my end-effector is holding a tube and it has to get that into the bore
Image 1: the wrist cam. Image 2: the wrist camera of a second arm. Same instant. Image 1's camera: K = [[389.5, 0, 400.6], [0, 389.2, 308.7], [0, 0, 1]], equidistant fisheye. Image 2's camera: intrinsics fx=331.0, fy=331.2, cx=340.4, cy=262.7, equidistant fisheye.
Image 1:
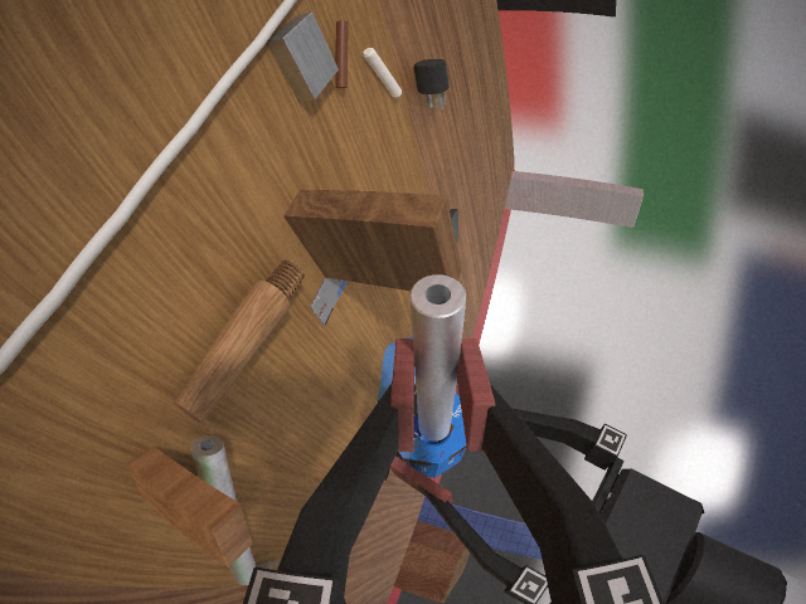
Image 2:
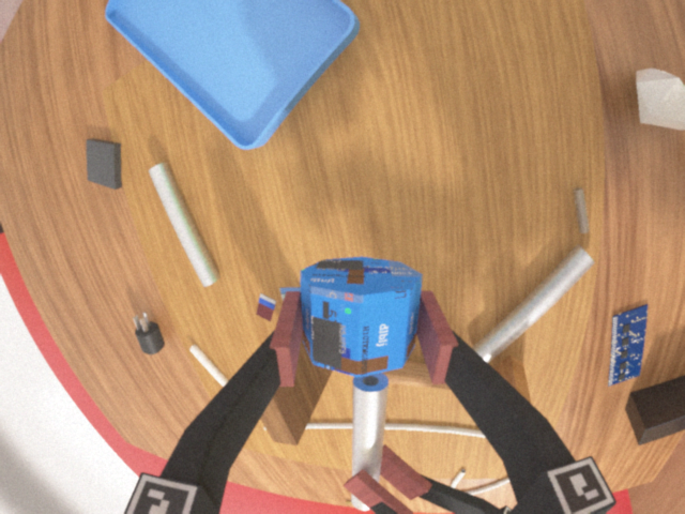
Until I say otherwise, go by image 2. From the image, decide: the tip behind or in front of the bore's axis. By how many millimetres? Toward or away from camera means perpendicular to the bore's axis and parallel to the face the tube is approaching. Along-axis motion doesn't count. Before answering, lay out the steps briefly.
Image 2: tip at (370, 380), bore at (364, 350)
Image 1: tip at (434, 426), bore at (433, 428)
Let g be the gap along the axis, d the offset away from image 2's camera, and s the offset to the right in image 2
s ≈ 4.1 mm
In image 2 it looks 15.1 mm out along the axis: 0.86 g - 0.52 d + 0.01 s = 15.1
In image 1 it looks 0.5 mm across the axis (right is positive): -0.92 d - 0.39 s = 0.5
Solving: g = 16.1 mm, d = -2.3 mm
Answer: 2.3 mm in front
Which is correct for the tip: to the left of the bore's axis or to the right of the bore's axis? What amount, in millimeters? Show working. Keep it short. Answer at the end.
Tip at (370, 380), bore at (364, 350)
Gap along the axis ≈ 16.2 mm
Pushed straight in, it lands at (372, 353)
Its miss has a component of 8.7 px to the right
Scale that way ≈ 2.12 px/mm
Offset = 8.7 / 2.12 = 4.1 mm
Answer: 4.1 mm right
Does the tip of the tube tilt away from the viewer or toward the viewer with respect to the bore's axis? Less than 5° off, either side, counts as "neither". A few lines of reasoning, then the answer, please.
Tip at (370, 380)
50 mm back along its center line: (367, 446)
If it were straight, that would be at (365, 448)
The difference has a component of 2.0 px away from the viewer
At about 1.23 px/mm, that's 2.0 / 1.23 = 1.6 mm
Its rear end leans asin(1.6 / 50) = 2° that way, so its tip points toward the viewer
Answer: neither
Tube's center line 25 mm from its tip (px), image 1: (435, 408)
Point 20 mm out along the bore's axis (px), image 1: (434, 416)
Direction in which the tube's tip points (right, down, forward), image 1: [0.06, 0.62, 0.78]
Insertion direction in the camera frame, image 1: [0.02, 0.62, 0.79]
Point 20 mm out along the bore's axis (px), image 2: (362, 383)
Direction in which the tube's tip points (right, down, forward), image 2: [-0.01, -0.95, -0.31]
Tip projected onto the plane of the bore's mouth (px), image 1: (433, 436)
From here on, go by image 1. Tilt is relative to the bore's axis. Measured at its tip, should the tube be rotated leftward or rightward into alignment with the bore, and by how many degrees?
Leftward, 2°
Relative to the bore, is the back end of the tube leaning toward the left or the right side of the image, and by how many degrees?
Toward the left side, 2 degrees
